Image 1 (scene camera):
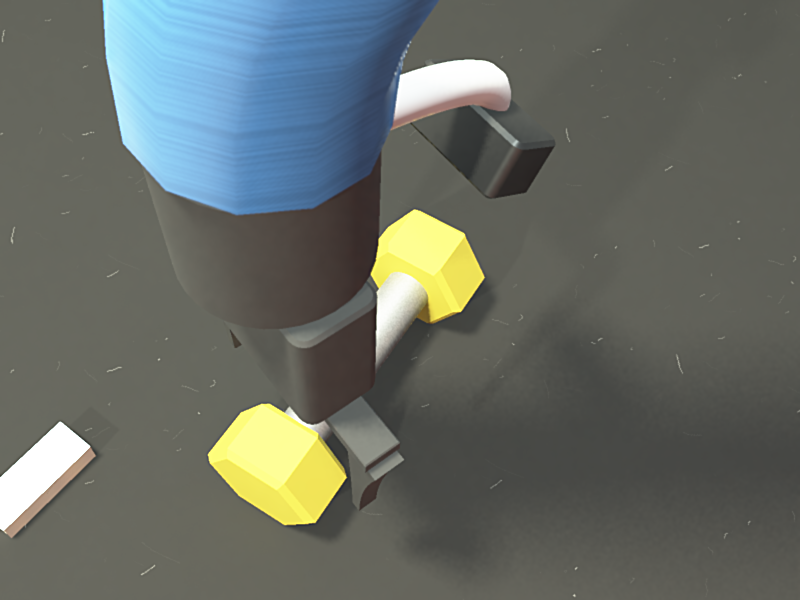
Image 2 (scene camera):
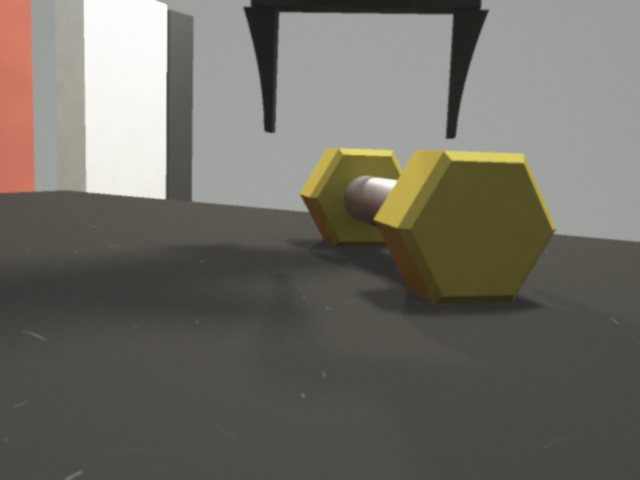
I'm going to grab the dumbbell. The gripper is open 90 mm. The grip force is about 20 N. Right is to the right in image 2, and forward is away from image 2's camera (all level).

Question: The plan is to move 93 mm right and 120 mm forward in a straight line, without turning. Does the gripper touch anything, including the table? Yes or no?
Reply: No
